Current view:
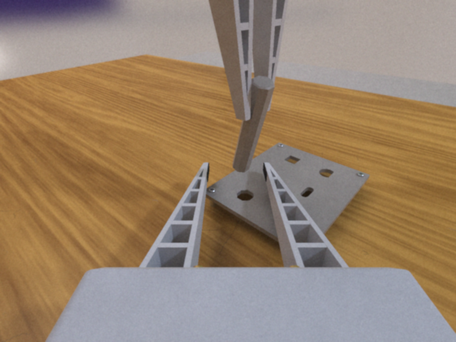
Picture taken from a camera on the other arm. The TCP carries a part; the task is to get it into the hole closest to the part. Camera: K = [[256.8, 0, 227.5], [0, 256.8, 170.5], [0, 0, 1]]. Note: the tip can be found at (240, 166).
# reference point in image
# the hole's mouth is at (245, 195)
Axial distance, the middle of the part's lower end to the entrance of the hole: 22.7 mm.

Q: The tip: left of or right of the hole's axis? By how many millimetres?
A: Left, 3.5 mm
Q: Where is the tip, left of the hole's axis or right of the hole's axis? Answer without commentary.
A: Left
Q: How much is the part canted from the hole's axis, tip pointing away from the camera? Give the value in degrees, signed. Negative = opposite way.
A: 16
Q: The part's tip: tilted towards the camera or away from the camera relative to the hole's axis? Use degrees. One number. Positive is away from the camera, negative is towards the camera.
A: 16
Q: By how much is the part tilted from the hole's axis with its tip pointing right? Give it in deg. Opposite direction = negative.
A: -10
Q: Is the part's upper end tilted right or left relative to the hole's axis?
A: Right
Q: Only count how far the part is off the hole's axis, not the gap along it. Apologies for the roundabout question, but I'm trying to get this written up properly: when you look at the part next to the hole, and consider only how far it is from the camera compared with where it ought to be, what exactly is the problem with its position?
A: It's too far from the camera
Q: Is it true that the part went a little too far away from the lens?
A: Yes
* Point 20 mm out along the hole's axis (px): (245, 172)
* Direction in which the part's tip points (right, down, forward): [-0.14, 0.63, 0.76]
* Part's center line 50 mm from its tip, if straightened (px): (241, 94)
